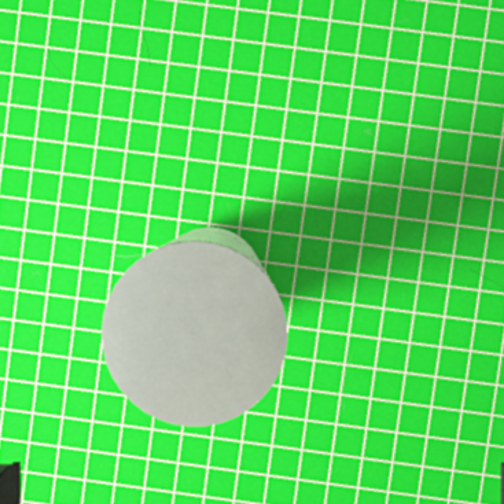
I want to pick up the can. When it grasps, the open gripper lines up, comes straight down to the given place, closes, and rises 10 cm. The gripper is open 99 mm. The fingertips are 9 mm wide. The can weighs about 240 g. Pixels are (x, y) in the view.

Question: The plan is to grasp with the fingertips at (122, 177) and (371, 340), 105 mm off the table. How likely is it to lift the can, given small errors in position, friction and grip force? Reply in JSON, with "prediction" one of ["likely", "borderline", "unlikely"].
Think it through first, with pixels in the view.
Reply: Way in: clear.
The fingers overlap it by 29 mm from their tips.
They meet a corner or a slope.
That's too steep for friction to hold.
Answer: {"prediction": "unlikely"}
